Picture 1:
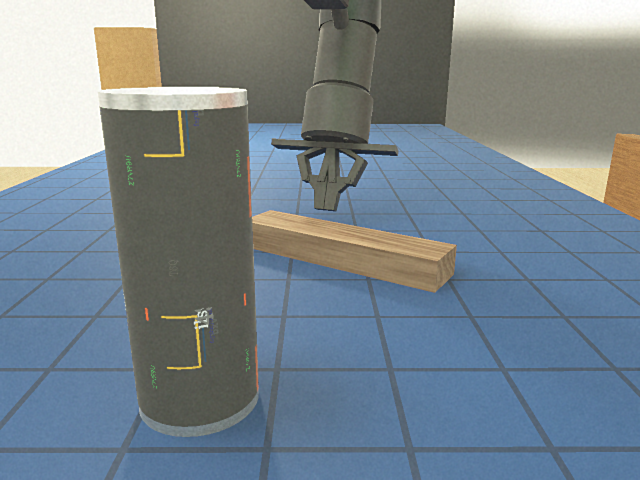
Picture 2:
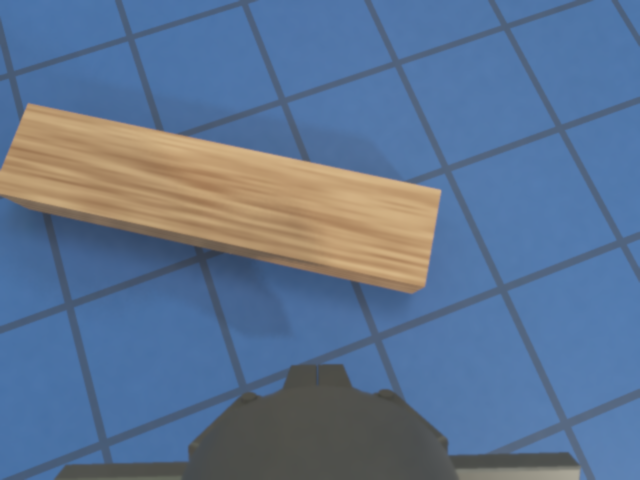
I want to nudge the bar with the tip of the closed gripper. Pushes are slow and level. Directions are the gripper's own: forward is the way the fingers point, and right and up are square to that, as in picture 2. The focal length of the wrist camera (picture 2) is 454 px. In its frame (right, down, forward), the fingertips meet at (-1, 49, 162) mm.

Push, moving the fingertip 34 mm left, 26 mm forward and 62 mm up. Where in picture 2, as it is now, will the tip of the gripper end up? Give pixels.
(227, 199)

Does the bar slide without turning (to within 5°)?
No.

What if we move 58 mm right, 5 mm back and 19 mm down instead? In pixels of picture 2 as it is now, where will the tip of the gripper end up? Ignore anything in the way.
(483, 431)

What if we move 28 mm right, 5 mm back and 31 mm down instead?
(397, 462)

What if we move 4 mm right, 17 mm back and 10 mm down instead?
(331, 432)

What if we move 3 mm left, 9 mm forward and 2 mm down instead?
(310, 373)

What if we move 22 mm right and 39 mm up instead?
(379, 271)
